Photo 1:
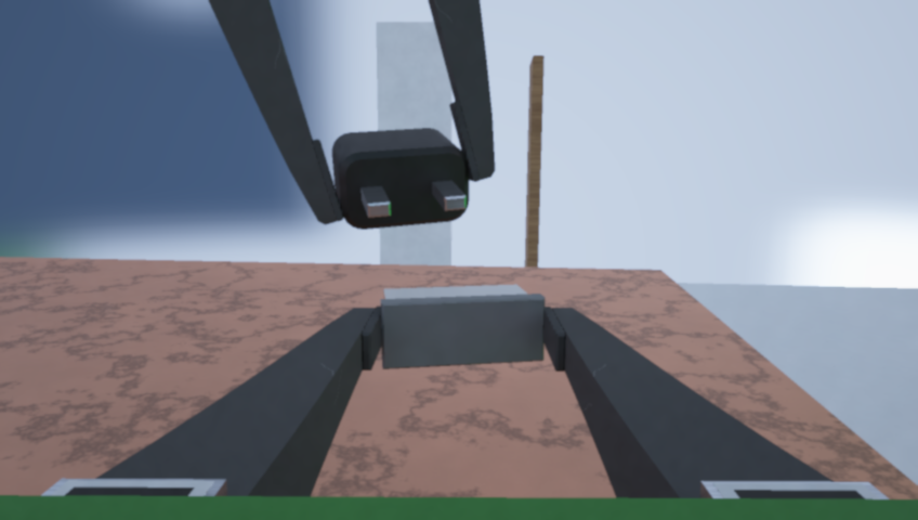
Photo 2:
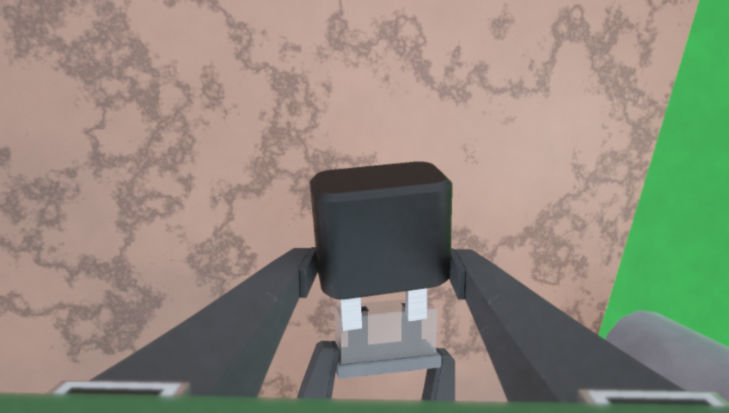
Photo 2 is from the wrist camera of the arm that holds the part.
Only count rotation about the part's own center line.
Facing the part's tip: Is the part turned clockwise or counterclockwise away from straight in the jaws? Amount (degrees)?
Clockwise, 12°
